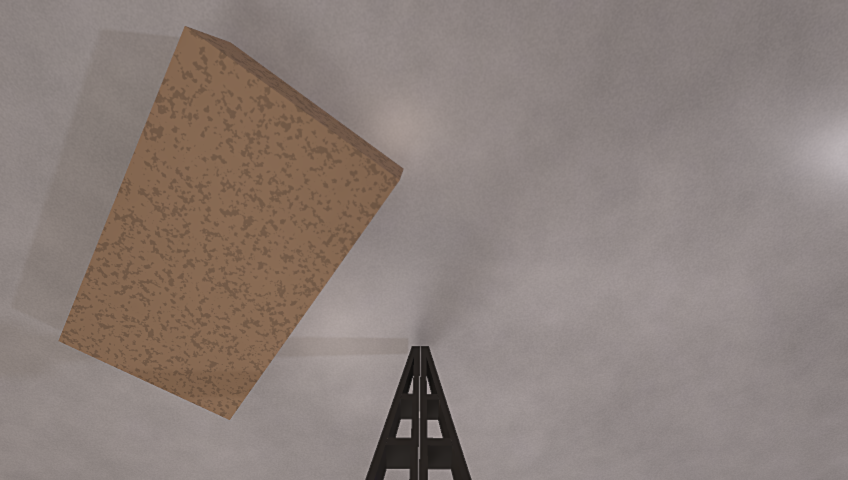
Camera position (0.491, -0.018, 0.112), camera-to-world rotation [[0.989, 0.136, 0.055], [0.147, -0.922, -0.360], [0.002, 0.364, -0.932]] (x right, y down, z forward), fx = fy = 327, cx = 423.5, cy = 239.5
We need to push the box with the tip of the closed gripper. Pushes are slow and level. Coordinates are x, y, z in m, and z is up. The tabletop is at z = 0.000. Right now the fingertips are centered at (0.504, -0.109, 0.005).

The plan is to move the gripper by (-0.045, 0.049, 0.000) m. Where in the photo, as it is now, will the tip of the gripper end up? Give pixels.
(312, 226)

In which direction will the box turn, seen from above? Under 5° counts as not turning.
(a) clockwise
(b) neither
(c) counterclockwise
c

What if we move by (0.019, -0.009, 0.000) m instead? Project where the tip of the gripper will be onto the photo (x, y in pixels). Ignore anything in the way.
(460, 376)

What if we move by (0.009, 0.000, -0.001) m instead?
(442, 355)

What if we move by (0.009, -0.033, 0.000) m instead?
(429, 415)

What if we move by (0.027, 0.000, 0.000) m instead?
(484, 361)
